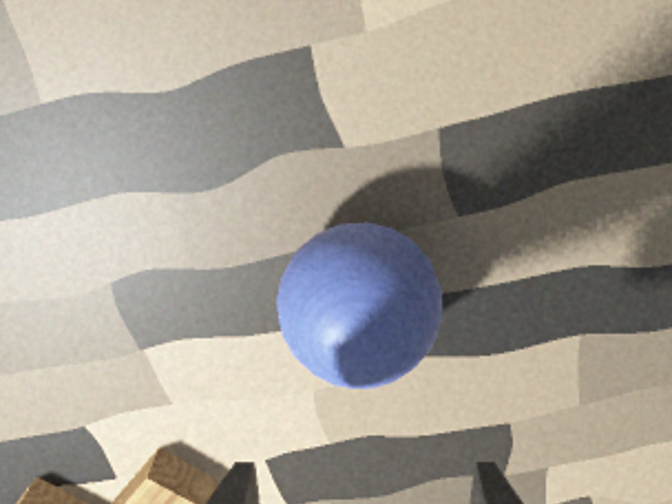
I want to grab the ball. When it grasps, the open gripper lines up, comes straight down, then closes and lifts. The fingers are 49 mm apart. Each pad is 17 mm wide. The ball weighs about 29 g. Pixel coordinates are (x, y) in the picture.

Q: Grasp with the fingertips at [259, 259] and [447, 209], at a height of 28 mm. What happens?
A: A finger catches its edge, and pushes it aside.
